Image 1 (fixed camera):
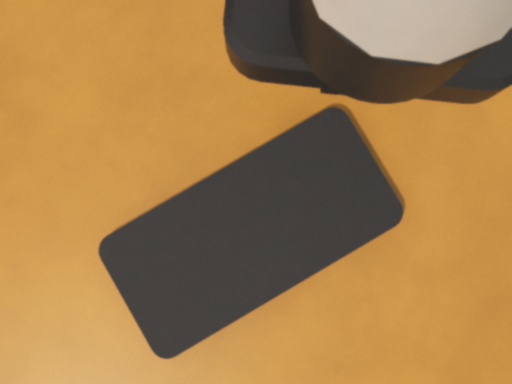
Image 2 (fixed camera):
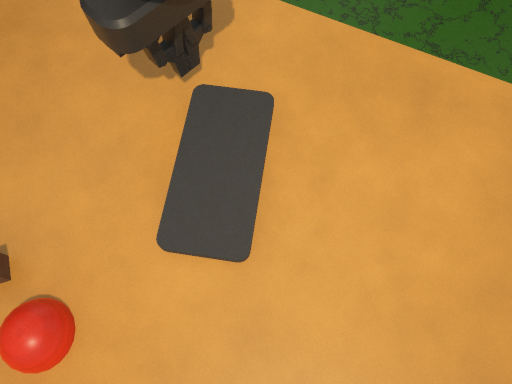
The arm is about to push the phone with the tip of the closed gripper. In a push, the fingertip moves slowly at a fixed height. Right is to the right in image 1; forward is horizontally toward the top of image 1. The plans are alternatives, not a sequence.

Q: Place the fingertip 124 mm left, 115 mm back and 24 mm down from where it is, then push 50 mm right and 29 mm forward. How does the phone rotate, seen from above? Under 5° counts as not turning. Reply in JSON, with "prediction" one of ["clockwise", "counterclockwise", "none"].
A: {"prediction": "none"}

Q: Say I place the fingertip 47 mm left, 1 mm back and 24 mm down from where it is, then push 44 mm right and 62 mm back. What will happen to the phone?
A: It slides, and turns clockwise by about 35° (seen from above).

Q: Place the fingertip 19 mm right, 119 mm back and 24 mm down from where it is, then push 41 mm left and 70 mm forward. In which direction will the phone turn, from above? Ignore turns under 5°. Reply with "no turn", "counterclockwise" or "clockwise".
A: counterclockwise
